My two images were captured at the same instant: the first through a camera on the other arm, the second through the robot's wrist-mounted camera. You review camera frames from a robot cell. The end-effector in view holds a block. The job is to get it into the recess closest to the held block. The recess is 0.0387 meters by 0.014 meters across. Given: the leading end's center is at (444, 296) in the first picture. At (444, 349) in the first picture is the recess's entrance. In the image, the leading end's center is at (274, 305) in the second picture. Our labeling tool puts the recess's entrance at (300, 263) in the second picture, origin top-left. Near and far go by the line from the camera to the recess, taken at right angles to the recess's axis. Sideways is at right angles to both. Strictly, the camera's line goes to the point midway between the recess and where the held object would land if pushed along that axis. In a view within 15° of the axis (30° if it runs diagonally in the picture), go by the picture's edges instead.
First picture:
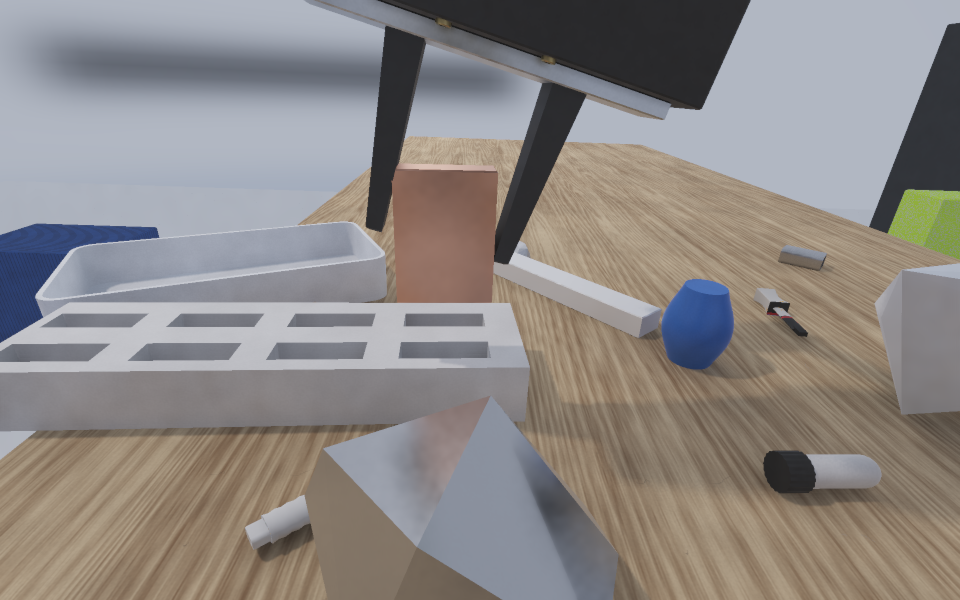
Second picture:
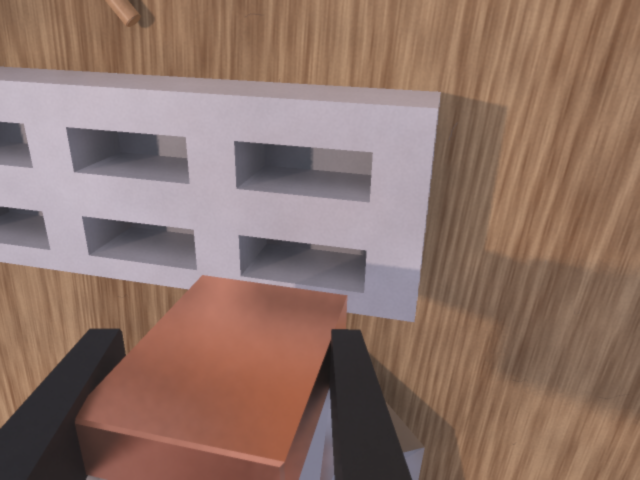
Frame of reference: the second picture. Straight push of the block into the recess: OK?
Yes. It's lined up and straight, so push it straight in.

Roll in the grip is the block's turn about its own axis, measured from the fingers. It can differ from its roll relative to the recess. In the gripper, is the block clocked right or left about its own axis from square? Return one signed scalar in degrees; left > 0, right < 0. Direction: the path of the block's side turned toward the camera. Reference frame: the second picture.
0
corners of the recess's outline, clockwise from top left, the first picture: (400, 341), (488, 341), (490, 358), (398, 358)
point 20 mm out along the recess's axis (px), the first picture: (445, 308)
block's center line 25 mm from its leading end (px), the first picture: (444, 238)
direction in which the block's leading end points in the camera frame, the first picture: [-0.03, 0.91, 0.42]
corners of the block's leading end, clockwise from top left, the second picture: (205, 276), (345, 295), (343, 336), (208, 315)
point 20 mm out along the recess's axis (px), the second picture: (280, 297)
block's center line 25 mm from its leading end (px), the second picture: (236, 367)
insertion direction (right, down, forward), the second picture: [0.23, -0.39, 0.89]
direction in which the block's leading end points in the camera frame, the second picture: [0.23, -0.39, 0.89]
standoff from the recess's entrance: 25 mm
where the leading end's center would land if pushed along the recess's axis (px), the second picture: (300, 262)
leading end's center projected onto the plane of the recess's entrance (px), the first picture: (444, 349)

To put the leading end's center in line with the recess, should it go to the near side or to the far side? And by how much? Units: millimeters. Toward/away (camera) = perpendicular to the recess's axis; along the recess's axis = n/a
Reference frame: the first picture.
0 mm
